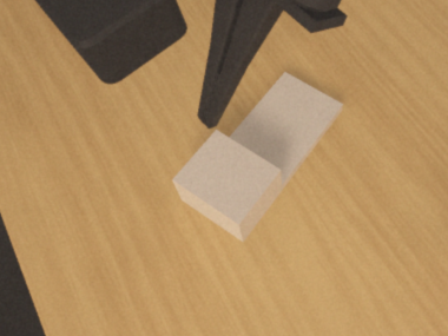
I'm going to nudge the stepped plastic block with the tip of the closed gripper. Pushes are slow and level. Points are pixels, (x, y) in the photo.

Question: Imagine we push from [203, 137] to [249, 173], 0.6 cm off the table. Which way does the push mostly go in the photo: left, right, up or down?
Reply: right

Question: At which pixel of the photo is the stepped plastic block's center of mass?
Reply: [247, 166]

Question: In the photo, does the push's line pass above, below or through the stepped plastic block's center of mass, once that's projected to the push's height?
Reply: Through it

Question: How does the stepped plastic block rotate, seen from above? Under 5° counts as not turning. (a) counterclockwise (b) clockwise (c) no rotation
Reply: c
